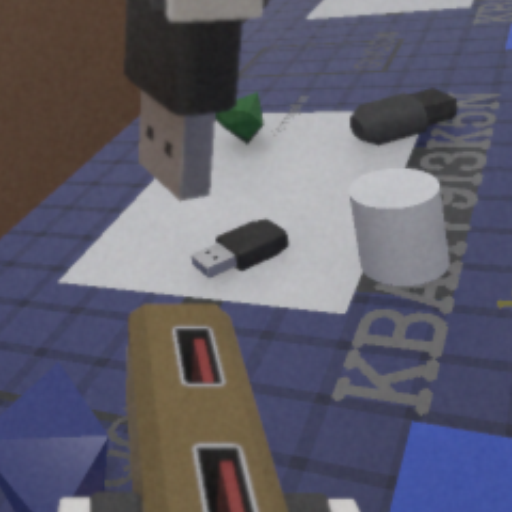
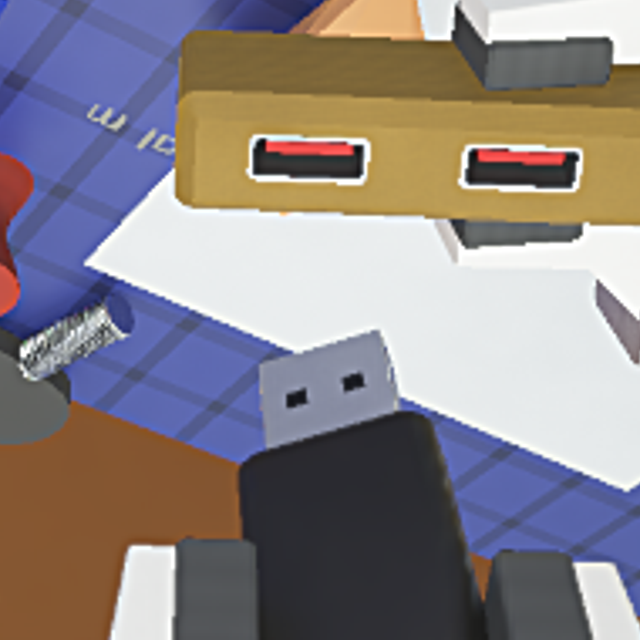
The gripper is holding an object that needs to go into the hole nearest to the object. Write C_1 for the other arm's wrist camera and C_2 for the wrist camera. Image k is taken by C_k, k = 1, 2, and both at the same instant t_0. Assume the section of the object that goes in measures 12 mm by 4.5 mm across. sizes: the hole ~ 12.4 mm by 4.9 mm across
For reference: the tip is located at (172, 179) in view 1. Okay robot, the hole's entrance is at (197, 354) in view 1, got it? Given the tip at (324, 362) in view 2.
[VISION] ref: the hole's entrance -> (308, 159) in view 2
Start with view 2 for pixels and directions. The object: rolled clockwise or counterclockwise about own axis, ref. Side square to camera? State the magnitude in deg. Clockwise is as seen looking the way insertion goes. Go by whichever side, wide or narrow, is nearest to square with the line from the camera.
Counterclockwise, 10 degrees
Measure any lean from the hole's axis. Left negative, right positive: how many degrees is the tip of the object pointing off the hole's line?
-2°
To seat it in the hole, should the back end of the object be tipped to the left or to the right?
left
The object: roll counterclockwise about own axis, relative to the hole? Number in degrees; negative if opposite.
21
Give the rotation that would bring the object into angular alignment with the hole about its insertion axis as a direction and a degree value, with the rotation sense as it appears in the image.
clockwise 21 deg
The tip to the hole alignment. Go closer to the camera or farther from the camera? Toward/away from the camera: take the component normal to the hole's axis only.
Closer
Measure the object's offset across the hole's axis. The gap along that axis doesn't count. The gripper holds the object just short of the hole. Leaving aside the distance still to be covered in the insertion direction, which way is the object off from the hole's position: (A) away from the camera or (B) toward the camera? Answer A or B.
A
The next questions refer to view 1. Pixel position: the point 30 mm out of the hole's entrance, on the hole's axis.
(209, 150)
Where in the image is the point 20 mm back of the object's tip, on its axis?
(180, 30)
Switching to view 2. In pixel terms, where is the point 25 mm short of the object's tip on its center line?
(363, 603)
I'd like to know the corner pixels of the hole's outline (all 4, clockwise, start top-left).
(254, 138), (366, 142), (362, 180), (251, 175)
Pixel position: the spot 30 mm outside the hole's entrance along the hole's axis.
(330, 354)
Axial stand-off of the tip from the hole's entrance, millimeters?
26 mm
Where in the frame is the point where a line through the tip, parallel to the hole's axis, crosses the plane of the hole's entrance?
(306, 193)
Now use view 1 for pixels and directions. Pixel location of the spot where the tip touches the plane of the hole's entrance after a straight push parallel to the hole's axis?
(164, 355)
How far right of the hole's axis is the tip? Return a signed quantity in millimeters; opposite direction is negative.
-4
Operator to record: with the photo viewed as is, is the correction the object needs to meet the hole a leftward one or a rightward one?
Rightward
